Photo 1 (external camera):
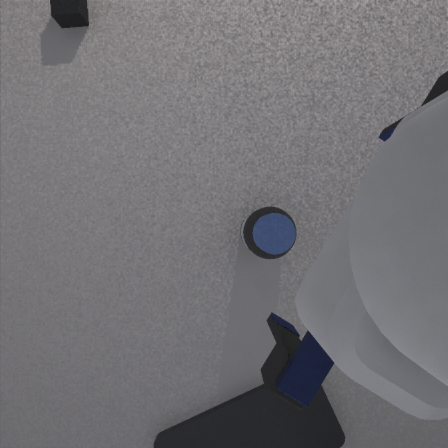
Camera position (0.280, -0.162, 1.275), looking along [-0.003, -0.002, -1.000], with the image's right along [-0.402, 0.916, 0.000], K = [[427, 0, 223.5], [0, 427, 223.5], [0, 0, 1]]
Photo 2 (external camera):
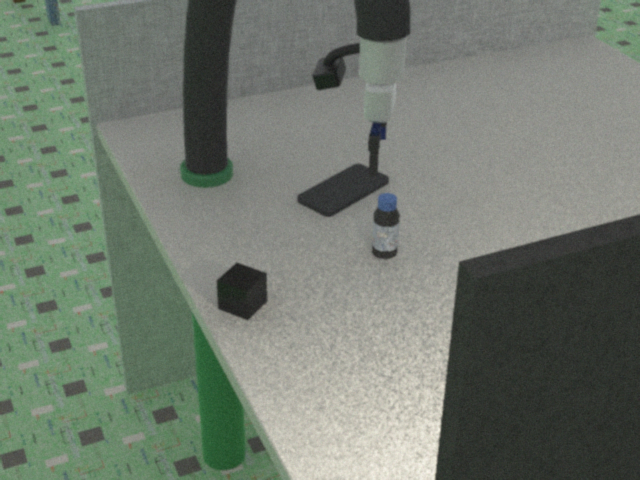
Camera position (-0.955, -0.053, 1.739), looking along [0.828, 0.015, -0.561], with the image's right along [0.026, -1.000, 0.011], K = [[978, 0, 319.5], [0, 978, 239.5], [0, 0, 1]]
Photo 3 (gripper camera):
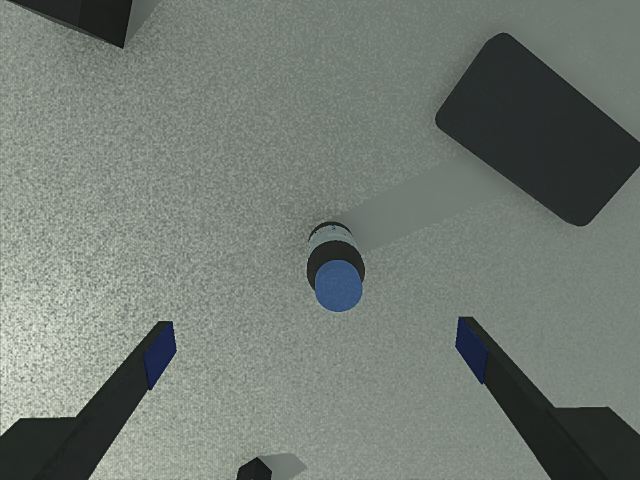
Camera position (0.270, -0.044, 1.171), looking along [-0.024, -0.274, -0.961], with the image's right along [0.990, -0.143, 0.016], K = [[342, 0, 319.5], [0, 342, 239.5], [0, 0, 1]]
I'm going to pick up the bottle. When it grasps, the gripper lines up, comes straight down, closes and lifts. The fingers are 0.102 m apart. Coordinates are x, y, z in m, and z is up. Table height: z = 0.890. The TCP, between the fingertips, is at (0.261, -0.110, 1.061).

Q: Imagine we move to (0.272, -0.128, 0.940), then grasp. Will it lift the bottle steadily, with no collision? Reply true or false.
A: true

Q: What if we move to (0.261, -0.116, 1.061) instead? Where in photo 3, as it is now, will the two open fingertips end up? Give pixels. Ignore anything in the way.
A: (179, 350) and (457, 345)

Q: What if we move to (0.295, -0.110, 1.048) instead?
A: (272, 306) and (528, 302)
